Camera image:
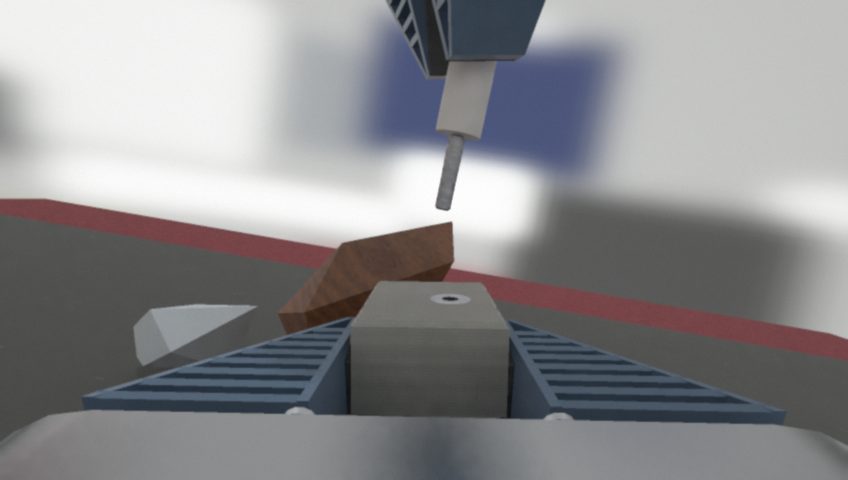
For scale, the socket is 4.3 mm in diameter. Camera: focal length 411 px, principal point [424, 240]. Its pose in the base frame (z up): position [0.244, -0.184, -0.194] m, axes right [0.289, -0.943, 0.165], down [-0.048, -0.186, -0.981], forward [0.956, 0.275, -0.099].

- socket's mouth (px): [450, 298]

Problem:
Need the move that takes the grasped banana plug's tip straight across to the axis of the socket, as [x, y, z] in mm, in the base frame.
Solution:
[2.2, -1.9, 0.4]
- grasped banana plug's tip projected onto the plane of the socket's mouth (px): [440, 300]
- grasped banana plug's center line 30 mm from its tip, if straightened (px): [444, 80]
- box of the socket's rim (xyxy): [441, 296, 458, 301]

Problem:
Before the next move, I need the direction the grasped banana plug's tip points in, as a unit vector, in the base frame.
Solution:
[0.01, 0.04, -1.00]
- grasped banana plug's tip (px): [442, 210]
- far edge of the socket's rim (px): [450, 296]
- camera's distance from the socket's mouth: 10.4 cm
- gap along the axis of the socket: 22 mm

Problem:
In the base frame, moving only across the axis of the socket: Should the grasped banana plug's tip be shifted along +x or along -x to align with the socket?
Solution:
+x
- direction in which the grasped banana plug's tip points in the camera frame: [-0.20, 0.97, 0.12]

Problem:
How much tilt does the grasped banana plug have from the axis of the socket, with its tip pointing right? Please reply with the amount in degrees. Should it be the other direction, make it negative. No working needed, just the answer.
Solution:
-10.8

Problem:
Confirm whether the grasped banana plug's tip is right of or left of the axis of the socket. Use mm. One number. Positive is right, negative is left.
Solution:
-2

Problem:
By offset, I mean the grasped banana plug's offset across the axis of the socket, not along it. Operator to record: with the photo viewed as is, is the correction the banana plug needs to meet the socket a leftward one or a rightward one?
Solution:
Rightward
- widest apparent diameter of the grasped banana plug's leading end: 12 px
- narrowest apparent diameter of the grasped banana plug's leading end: 1 px
